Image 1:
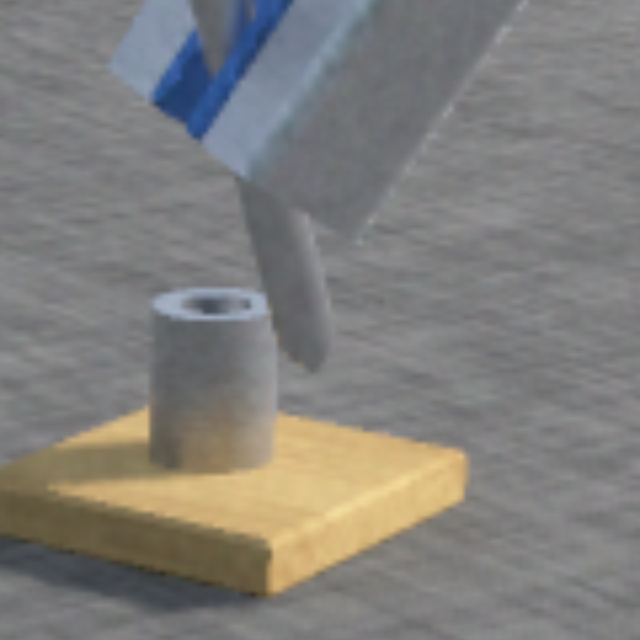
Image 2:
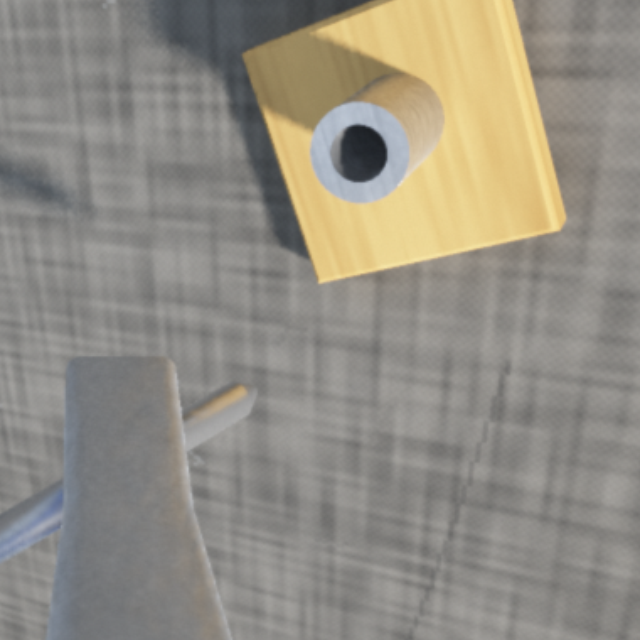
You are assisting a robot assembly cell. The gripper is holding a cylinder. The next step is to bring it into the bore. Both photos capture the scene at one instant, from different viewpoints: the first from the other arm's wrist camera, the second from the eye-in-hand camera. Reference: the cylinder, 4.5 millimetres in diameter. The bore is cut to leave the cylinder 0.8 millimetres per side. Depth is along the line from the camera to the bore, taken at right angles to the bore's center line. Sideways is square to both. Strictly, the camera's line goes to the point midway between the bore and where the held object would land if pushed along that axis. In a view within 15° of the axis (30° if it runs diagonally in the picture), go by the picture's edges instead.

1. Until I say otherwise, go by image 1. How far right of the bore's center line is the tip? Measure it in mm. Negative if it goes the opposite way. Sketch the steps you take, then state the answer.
Tip at (314, 367), bore at (215, 304)
Gap along the axis ≈ 3.0 mm
Pushed straight in, it lands at (313, 407)
Its miss has a component of 100.1 px right
Scale that way ≈ 12.9 px/mm
Offset = 100.1 / 12.9 = 7.8 mm
Final answer: 7.8
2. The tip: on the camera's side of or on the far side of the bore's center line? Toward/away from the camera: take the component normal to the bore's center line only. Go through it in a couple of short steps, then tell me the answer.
Image 1: tip at (314, 367), bore at (215, 304)
Image 2: tip at (253, 389), bore at (358, 153)
Let g be the gap along the axis, d the offset away from image 1's camera, and s the offset to the right in image 1
s ≈ 7.8 mm
In image 1 it looks -4.6 mm out along the axis: 0.97 g + 0.26 d = -4.6
In image 2 it looks 25.7 mm out along the axis: 0.41 g - 0.9 d - 0.17 s = 25.7
Solving: g = 2.9 mm, d = -28.7 mm
Final answer: Camera's side
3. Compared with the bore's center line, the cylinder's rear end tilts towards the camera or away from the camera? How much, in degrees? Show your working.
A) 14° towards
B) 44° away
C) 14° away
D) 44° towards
If it were straight, the cylinder would be seen about 74° from end-on
It's seen about 60° from end-on
Its rear end leans 74 - 60 = 14° towards the camera, so its tip points away from the camera
Final answer: A
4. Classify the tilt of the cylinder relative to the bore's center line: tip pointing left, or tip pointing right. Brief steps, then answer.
Tip at (314, 367)
20 mm back along its center line: (254, 131)
If it were straight, that would be at (322, 101)
The difference has a component of 67.0 px left
At about 13.83 px/mm, that's 67.0 / 13.83 = 4.8 mm
Its rear end leans asin(4.8 / 20) = 14° that way, so its tip points right
Final answer: Right
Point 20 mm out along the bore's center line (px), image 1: (221, 63)
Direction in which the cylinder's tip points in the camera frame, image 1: [0.18, 0.92, 0.36]
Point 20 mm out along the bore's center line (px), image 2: (283, 218)
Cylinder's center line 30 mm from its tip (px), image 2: (55, 506)
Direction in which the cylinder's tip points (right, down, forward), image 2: [0.77, -0.43, 0.47]
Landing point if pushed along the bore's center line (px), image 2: (263, 378)
